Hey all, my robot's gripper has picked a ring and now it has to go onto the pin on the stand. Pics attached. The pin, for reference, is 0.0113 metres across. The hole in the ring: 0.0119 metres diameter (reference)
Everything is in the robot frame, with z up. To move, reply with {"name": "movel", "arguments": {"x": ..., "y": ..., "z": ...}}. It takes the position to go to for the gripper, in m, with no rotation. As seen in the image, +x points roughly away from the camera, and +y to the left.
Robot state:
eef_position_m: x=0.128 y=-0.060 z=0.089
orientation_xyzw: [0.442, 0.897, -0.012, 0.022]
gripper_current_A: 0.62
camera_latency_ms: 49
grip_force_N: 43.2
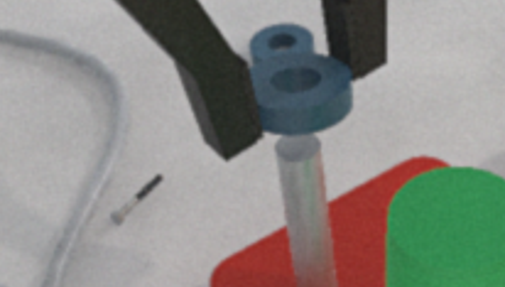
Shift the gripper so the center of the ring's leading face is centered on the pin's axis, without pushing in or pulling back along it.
{"name": "movel", "arguments": {"x": 0.128, "y": -0.059, "z": 0.089}}
